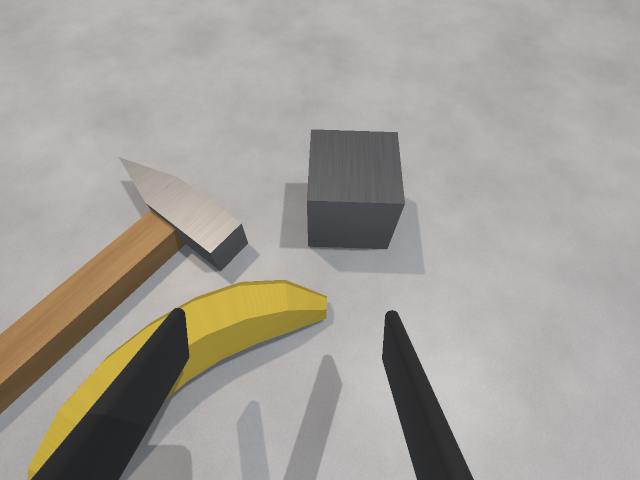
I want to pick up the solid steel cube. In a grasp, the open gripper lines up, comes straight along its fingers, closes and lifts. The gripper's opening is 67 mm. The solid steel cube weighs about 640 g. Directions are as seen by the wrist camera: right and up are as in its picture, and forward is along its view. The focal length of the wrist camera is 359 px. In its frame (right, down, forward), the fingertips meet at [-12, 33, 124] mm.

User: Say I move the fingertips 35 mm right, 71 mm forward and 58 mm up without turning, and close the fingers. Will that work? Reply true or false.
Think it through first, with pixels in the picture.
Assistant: Open fingertips: [300, 192] and [423, 194]
Their height above the table: 16 mm
Way in: clear.
The fingers overlap it by 37 mm from their tips.
Width at the pads: 43 mm
Once gripped, the pads press on it head-on.
Weight: about 640 g
Center of mass: [350, 191]
The pads can hold that.
Answer: true
